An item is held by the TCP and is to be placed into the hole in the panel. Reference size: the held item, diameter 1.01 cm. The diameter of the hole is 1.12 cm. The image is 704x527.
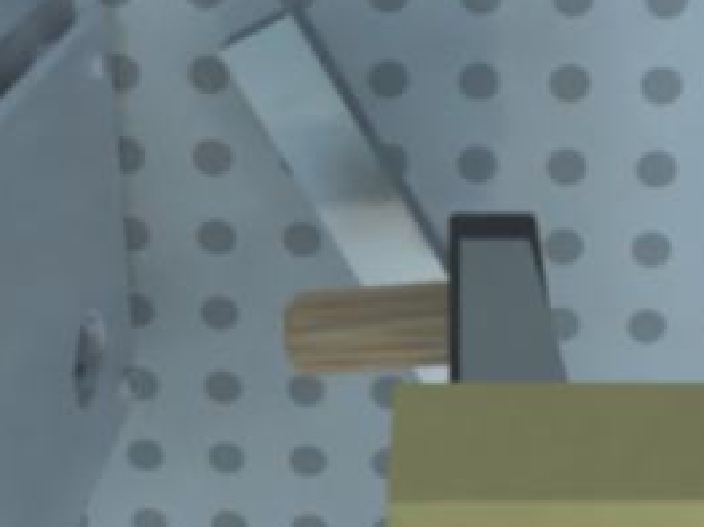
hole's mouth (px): (90, 359)
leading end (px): (289, 334)
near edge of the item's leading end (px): (283, 334)
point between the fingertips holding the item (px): (491, 310)
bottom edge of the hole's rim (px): (85, 407)
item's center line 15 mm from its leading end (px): (409, 325)
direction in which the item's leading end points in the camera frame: [-0.99, 0.09, 0.07]
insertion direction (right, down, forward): [-1.00, -0.01, 0.04]
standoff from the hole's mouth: 25.2 mm
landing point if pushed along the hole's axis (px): (87, 330)
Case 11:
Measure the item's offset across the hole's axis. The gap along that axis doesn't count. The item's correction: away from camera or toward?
Away from the camera.
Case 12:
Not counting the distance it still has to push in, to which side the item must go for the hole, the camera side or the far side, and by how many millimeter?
To the far side, 2.1 mm.
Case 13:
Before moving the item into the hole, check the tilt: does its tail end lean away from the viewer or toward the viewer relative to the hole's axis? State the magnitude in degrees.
toward, 3 deg
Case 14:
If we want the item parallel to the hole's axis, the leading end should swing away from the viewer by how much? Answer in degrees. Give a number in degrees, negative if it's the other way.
-3
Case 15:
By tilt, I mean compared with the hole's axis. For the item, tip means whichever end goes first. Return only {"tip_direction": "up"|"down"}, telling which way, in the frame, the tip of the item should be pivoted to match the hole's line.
{"tip_direction": "up"}
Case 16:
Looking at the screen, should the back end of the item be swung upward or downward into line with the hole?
downward
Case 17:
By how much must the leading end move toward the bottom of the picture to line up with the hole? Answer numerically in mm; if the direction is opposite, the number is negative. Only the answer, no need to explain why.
3.6
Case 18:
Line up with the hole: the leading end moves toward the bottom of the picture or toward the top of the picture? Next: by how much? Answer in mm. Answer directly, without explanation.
down, 3.6 mm
